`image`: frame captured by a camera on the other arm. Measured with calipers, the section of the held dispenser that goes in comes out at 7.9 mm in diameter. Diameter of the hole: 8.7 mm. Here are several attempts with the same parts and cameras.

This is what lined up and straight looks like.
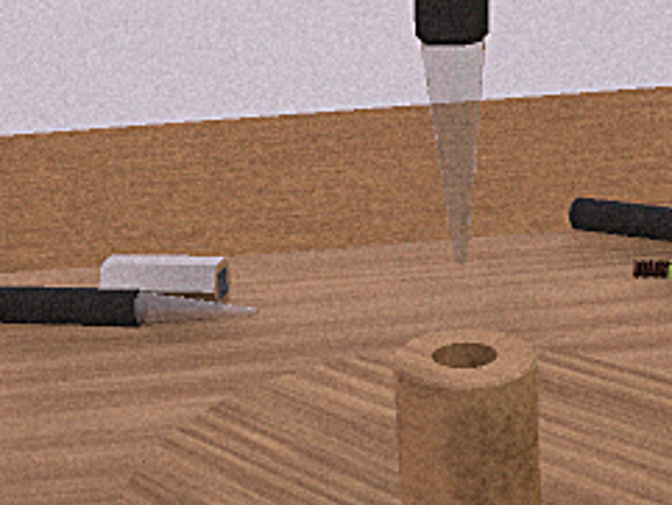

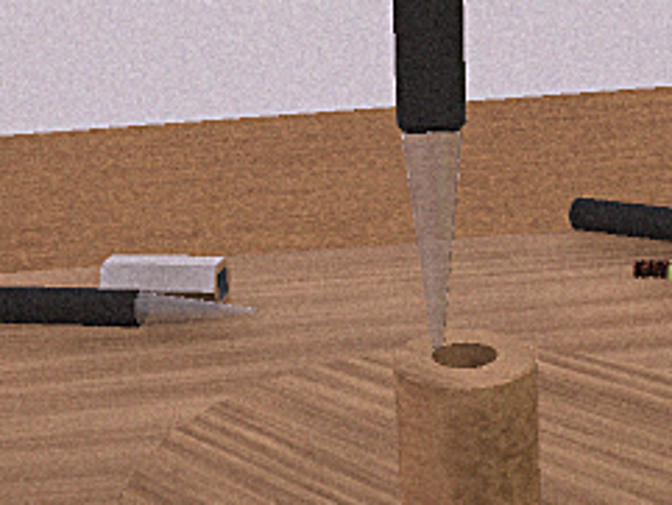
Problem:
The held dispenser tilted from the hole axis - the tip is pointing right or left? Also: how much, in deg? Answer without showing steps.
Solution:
1° left
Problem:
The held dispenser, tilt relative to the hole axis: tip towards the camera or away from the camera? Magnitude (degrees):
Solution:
11° towards
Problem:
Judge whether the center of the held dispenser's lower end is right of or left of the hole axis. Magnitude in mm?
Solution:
3.6 mm left
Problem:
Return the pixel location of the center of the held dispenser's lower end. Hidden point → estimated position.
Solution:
(437, 347)
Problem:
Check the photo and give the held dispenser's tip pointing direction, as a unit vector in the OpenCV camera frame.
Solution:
[0.04, 0.99, 0.13]
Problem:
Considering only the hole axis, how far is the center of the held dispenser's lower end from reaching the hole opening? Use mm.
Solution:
1.0 mm

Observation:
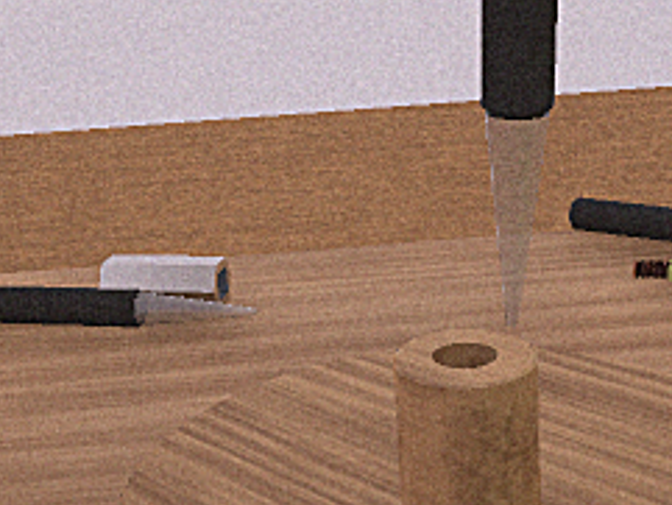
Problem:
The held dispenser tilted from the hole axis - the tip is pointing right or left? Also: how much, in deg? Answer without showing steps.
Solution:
2° left
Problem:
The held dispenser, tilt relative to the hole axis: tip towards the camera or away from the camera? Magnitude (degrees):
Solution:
2° away
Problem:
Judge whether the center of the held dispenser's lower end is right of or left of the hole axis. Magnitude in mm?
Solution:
6.3 mm right
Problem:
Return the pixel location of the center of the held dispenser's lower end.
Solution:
(512, 325)
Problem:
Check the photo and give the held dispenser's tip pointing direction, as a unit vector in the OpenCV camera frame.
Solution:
[0.02, 0.94, 0.34]
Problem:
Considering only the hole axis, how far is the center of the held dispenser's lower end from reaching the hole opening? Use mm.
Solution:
3.9 mm

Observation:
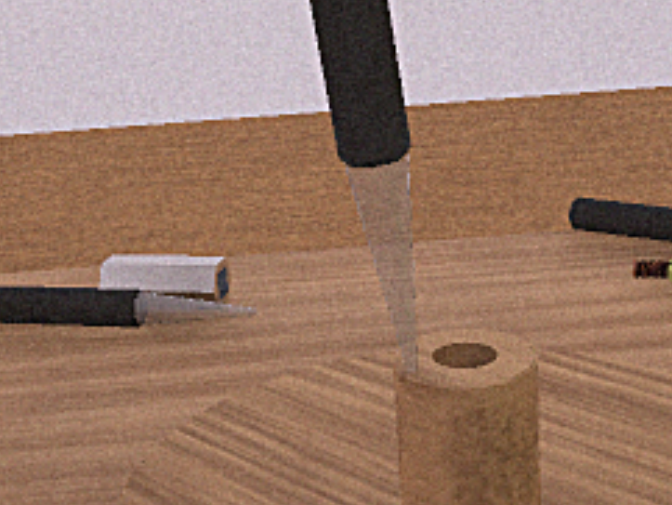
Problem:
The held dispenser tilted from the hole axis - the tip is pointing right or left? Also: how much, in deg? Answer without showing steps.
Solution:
6° right
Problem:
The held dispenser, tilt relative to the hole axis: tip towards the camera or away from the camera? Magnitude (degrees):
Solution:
1° away
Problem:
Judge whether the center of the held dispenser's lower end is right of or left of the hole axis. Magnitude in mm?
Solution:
6.9 mm left
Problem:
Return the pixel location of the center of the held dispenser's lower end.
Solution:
(412, 369)
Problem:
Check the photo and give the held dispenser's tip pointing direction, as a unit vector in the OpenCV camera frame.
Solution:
[0.17, 0.93, 0.33]
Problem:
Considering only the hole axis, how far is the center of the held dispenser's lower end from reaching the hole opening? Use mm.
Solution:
0.2 mm

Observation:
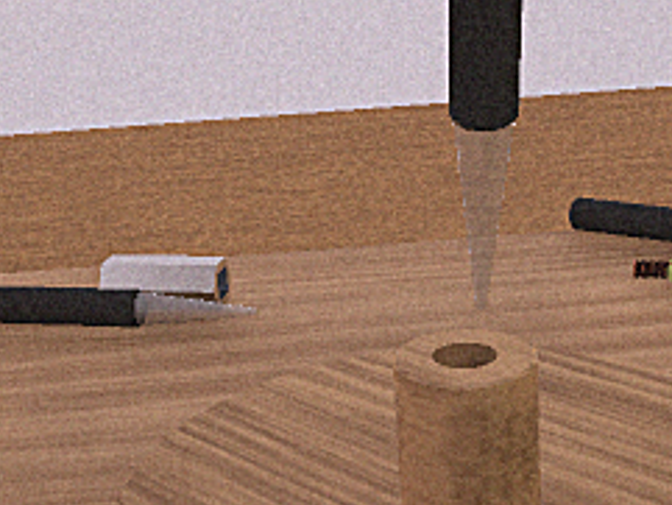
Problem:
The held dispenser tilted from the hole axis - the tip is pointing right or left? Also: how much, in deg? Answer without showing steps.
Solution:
2° left
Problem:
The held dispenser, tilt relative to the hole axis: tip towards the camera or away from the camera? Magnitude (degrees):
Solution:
11° away
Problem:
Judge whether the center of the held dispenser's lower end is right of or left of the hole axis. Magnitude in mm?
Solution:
2.5 mm right
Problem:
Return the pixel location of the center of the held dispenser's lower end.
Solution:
(481, 306)
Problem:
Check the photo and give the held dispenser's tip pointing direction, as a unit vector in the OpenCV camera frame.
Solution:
[0.04, 0.87, 0.49]
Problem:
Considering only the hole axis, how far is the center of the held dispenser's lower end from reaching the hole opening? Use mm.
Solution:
2.1 mm

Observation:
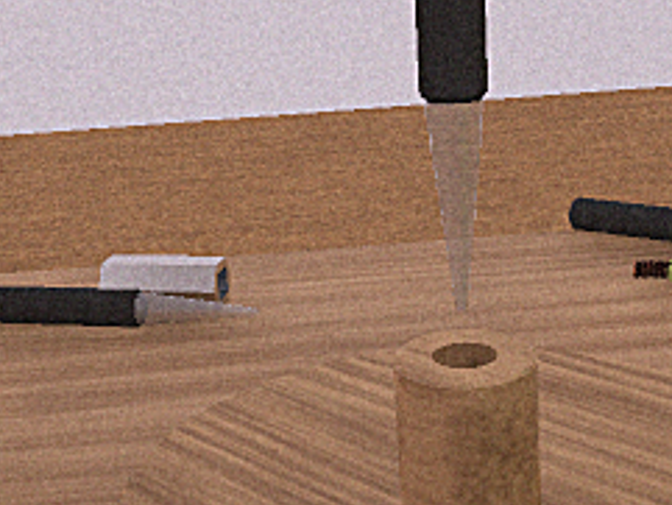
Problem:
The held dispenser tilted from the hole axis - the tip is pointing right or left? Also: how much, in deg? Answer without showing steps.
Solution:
0°
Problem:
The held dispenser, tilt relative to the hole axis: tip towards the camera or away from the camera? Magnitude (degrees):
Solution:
5° towards
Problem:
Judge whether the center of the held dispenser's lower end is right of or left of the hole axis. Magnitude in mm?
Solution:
0.2 mm left
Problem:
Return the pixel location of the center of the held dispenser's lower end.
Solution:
(461, 310)
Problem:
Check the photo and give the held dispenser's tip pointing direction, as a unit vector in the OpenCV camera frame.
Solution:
[0.06, 0.97, 0.23]
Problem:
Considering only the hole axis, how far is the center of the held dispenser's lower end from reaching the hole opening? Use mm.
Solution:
4.0 mm

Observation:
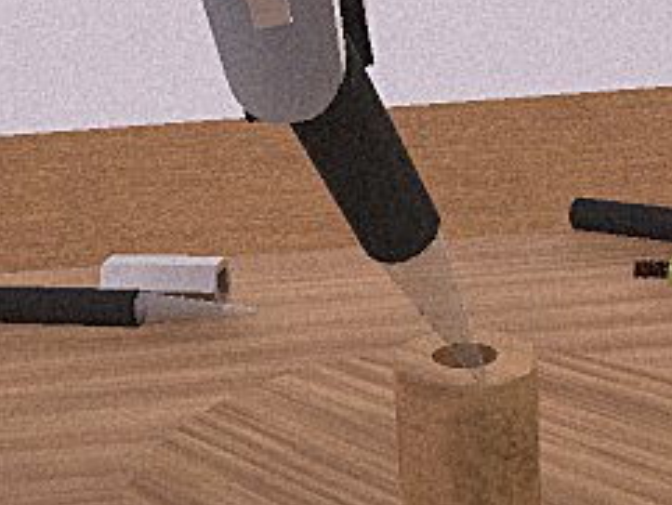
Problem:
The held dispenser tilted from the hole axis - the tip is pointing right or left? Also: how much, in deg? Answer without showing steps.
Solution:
16° right
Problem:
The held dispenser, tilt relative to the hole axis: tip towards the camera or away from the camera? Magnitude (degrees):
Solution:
31° away
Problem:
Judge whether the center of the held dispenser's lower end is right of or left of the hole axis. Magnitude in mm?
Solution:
2.1 mm right
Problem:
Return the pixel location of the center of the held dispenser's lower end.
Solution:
(481, 378)
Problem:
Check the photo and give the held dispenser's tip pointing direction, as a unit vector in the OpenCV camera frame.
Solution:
[0.37, 0.62, 0.69]
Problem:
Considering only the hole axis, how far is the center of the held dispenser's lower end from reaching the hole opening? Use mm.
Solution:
0.6 mm

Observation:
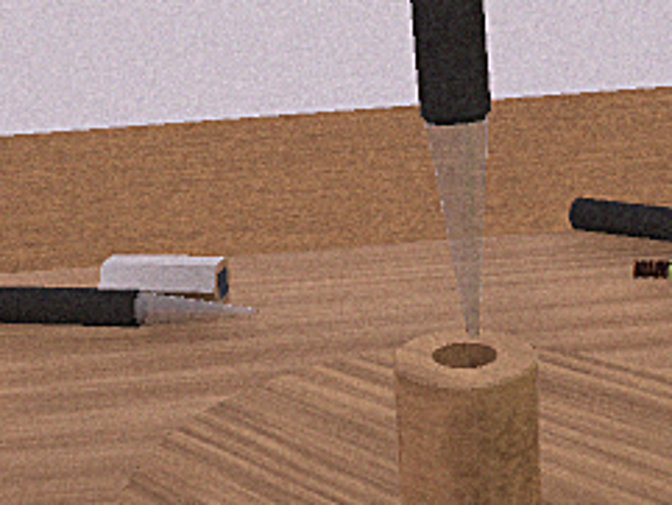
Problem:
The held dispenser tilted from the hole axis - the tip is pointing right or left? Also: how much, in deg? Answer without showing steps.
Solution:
2° right
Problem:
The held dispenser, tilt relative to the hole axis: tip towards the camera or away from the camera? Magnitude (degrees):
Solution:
5° towards
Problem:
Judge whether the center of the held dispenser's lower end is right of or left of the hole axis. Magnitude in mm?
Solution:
1.2 mm right
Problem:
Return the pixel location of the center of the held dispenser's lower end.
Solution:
(473, 335)
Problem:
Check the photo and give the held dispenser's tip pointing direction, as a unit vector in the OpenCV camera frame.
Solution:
[0.10, 0.97, 0.23]
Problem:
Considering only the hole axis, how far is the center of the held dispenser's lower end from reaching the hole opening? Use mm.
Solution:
2.6 mm
